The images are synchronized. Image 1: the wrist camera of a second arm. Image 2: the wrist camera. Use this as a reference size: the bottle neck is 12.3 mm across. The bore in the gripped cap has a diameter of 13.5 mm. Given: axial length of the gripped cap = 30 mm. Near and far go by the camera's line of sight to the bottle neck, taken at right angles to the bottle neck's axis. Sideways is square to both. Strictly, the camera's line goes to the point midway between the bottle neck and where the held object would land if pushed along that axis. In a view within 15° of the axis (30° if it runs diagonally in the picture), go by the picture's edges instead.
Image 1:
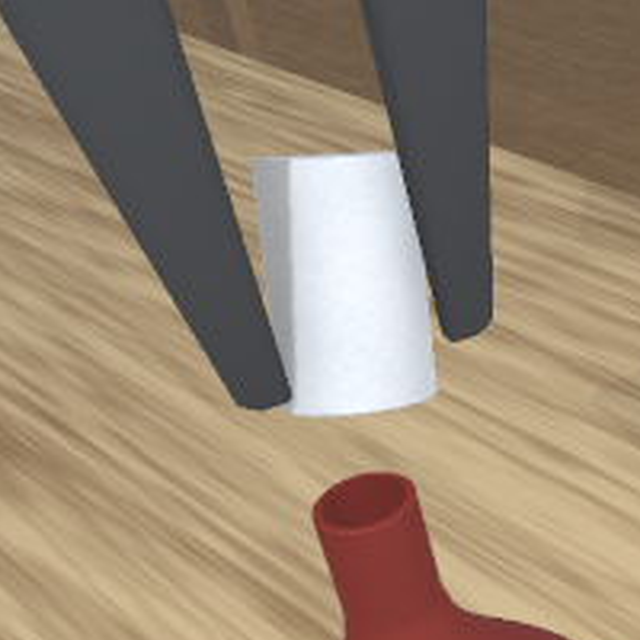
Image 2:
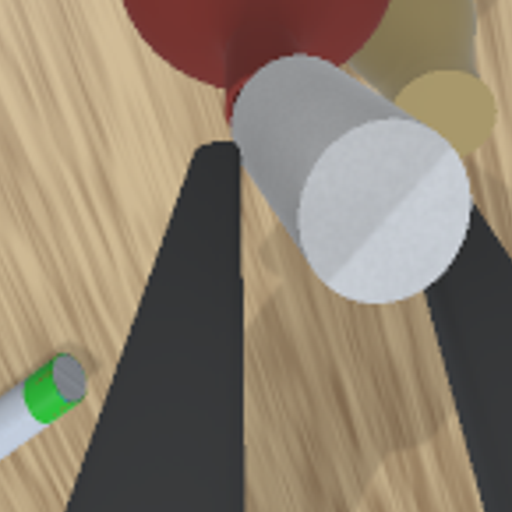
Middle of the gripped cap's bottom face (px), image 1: (359, 400)
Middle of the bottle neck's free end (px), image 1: (363, 500)
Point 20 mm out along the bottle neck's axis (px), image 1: (322, 363)
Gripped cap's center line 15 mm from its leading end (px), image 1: (346, 279)
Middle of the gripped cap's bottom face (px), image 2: (296, 122)
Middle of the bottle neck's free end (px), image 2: (265, 109)
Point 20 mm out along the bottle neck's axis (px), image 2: (270, 202)
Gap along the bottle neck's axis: 11 mm
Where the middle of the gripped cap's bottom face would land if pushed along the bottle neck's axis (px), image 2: (291, 79)
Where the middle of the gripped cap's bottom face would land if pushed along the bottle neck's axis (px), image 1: (379, 469)

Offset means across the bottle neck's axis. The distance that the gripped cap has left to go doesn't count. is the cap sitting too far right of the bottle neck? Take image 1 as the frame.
yes

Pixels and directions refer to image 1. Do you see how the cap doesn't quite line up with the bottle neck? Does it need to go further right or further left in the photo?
It needs to go further left.

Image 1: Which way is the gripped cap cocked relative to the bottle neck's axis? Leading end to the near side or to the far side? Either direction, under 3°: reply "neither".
Near side

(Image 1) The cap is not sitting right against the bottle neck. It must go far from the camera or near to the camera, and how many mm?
Near to the camera, by 6 mm.

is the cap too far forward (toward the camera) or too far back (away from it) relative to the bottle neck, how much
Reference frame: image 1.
too far back, 6 mm

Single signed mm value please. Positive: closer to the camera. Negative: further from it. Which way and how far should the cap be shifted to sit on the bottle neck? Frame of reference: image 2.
-5

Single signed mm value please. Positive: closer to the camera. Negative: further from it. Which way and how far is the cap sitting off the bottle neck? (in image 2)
5
